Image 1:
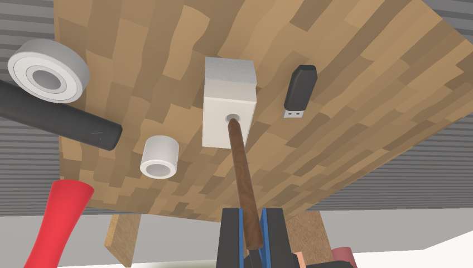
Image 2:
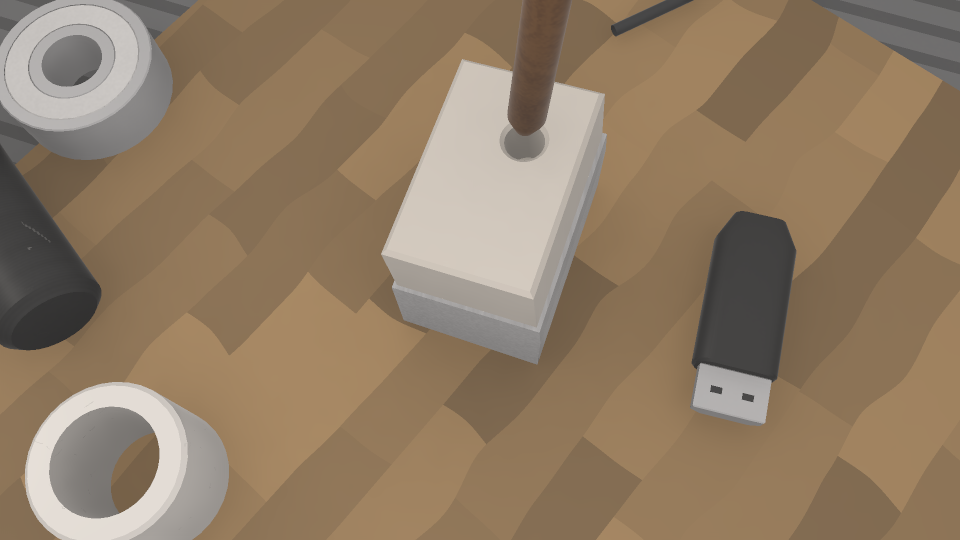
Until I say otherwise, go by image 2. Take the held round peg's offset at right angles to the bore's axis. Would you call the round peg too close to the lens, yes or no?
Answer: No

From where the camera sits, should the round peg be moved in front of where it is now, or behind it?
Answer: in front

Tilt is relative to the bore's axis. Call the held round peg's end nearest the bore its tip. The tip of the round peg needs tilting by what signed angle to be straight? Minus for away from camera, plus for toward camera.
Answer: +2°

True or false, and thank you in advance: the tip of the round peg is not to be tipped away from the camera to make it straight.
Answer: True

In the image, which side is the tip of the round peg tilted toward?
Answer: Left

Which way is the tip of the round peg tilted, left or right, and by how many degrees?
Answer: Left, 8 degrees

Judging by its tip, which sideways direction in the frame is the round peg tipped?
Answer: Left
